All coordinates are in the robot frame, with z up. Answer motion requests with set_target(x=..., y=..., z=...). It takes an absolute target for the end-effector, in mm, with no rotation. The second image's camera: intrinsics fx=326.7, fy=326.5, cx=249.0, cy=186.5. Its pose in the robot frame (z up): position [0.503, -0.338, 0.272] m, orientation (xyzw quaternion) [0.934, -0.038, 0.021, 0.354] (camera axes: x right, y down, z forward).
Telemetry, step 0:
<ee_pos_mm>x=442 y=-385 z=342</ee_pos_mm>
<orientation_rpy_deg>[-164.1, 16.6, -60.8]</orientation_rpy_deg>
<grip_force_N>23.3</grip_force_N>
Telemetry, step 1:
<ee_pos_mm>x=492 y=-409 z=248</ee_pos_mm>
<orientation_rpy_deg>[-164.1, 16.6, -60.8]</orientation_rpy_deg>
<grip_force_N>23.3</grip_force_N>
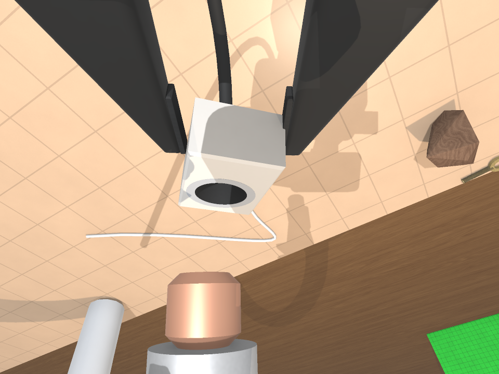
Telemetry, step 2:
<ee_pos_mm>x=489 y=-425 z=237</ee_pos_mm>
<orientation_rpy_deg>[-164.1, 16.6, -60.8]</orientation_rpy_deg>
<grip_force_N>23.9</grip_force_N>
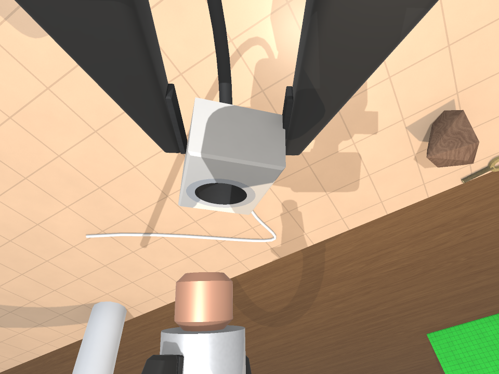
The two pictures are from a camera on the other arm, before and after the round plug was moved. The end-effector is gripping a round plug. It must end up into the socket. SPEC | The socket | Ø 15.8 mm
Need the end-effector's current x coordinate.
489 mm
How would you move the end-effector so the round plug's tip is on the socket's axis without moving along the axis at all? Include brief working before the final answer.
Now at x=489 y=-425 z=237
Move by x=3 y=0 z=0
x: 489 + 3 = 492
y: -425 + 0 = -425
z: 237 + 0 = 237
Answer: set_target(x=492, y=-425, z=237)
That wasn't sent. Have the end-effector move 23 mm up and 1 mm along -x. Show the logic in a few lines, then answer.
Now at x=489 y=-425 z=237
Move by x=-1 y=0 z=23
x: 489 - 1 = 488
y: -425 + 0 = -425
z: 237 + 23 = 260
Answer: set_target(x=488, y=-425, z=260)
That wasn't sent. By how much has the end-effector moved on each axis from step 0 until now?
x=47 y=-40 z=-105
